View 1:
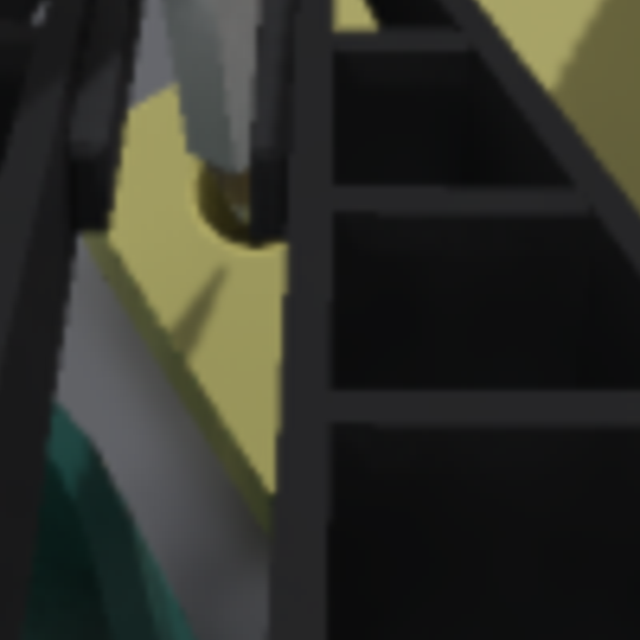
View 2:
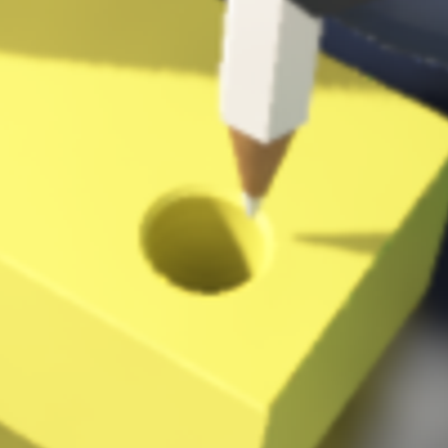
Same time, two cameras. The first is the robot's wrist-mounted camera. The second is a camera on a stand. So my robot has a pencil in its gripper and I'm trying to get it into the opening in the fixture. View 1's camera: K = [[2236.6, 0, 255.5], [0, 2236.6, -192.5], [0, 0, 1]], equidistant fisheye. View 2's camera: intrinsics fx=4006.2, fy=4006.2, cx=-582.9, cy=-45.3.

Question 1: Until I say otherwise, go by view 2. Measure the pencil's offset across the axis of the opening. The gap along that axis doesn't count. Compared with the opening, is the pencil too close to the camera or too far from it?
Too far

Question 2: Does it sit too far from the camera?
Yes.

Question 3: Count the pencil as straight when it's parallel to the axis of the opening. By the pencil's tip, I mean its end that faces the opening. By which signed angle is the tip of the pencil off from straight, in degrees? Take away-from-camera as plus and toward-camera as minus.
+2°

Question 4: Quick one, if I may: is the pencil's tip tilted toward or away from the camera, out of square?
Away

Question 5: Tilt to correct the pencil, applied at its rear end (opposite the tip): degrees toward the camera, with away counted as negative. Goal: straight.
-2°

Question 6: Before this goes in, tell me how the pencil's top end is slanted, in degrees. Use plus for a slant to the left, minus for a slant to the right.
+3°

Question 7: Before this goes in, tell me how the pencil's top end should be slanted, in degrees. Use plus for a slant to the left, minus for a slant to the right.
-3°

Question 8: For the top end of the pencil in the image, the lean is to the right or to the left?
left

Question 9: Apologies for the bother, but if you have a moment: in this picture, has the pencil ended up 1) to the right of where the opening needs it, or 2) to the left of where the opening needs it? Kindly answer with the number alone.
1
